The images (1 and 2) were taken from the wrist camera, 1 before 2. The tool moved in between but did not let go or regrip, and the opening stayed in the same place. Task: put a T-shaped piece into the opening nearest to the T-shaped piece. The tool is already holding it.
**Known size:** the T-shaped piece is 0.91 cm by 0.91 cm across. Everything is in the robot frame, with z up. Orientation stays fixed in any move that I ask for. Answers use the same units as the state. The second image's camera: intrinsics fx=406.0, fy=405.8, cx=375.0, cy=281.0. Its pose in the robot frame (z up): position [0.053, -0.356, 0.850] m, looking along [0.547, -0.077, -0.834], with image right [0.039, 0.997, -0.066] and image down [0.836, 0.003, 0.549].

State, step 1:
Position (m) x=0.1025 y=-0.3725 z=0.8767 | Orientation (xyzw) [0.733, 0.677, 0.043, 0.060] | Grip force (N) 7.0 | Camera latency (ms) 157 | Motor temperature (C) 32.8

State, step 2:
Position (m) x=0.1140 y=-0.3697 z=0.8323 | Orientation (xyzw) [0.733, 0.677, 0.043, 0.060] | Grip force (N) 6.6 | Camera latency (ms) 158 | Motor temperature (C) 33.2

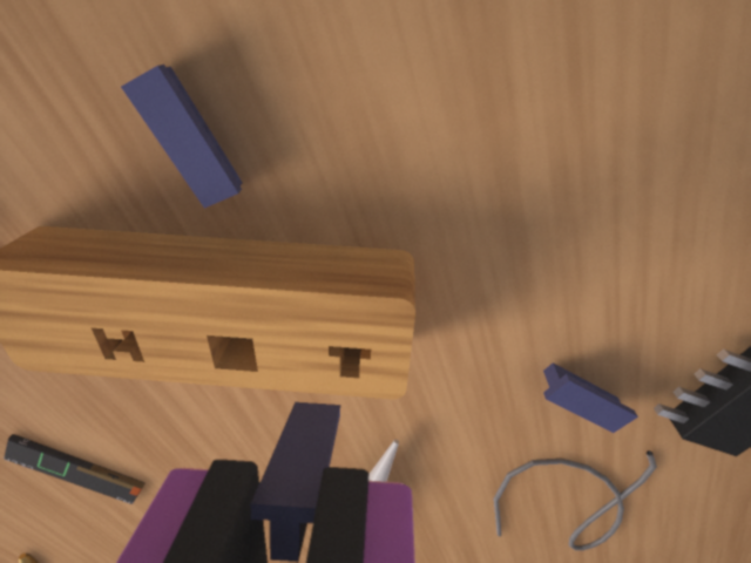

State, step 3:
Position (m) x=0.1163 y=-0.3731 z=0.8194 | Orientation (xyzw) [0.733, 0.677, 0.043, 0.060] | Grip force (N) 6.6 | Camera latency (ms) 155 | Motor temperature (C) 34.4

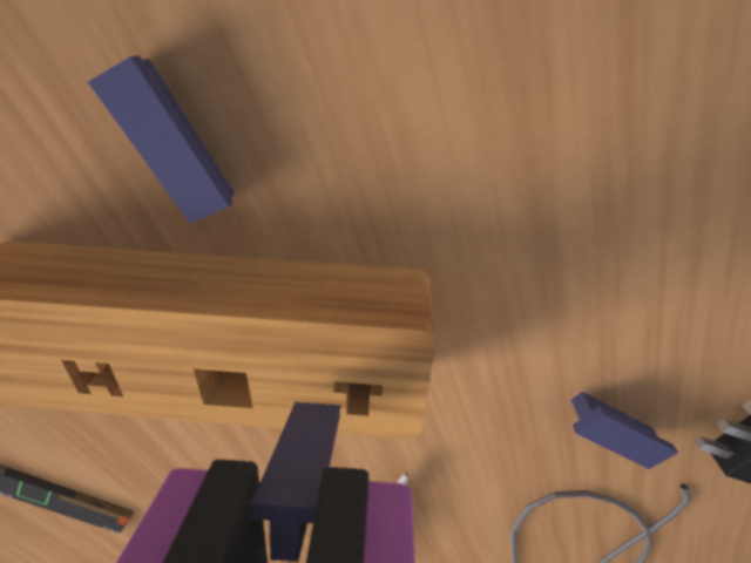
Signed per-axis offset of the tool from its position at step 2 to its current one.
x=0.0023 y=-0.0034 z=-0.0129
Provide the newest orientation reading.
[0.733, 0.677, 0.043, 0.060]
